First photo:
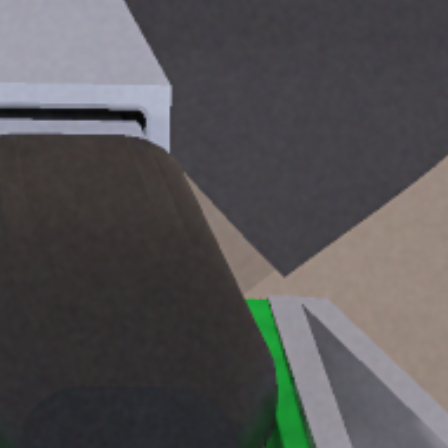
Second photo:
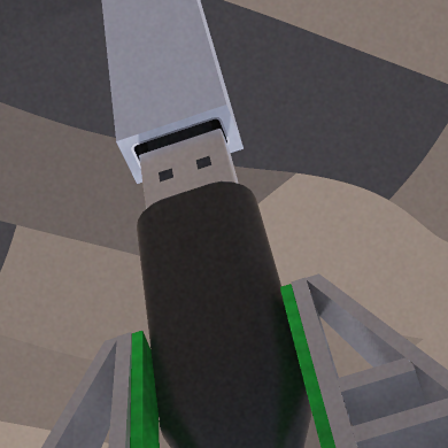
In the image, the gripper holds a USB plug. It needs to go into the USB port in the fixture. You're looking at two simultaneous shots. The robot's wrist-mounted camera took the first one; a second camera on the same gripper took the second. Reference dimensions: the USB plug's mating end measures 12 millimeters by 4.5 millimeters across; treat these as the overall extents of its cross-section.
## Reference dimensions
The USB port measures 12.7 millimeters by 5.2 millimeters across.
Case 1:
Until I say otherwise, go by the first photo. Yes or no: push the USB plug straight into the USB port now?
Yes. It's lined up and straight, so slide it straight in.
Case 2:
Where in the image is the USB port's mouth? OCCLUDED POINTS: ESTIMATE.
(55, 144)
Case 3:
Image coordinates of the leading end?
(53, 151)
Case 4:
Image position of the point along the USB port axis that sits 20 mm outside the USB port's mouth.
(80, 240)
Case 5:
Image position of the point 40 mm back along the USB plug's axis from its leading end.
(114, 399)
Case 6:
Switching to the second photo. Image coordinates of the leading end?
(184, 152)
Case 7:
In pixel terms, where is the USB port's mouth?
(180, 145)
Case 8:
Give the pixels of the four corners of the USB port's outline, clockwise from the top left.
(132, 146), (218, 117), (228, 144), (144, 171)
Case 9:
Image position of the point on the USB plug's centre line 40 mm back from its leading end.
(238, 420)
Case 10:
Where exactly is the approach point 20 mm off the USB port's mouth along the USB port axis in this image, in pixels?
(202, 254)
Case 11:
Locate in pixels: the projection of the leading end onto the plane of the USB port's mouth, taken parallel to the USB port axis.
(182, 144)
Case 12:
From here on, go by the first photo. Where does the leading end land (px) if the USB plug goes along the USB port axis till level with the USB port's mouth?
(51, 144)
